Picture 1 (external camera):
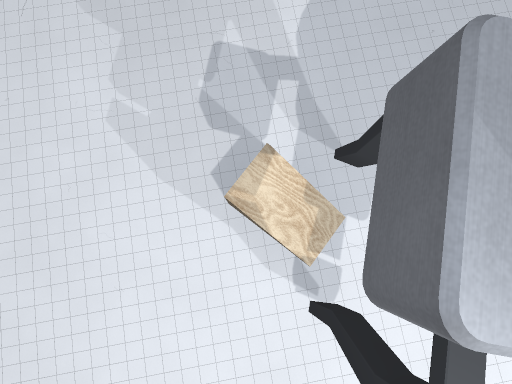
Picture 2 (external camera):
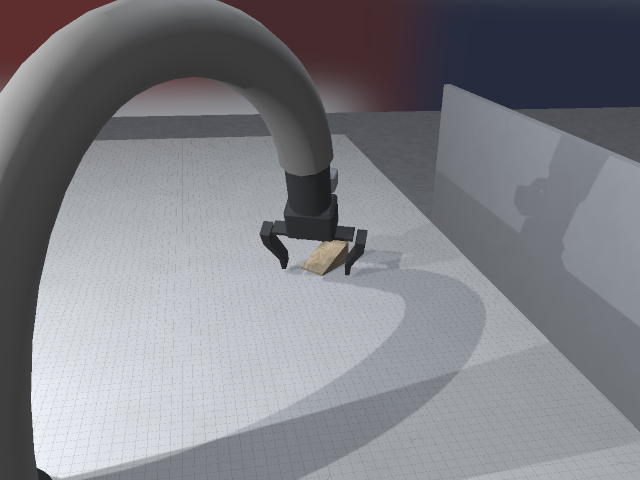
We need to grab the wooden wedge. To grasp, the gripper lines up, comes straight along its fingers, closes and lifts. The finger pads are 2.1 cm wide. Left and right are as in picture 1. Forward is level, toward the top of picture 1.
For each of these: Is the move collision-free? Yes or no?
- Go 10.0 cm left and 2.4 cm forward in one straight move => Yes
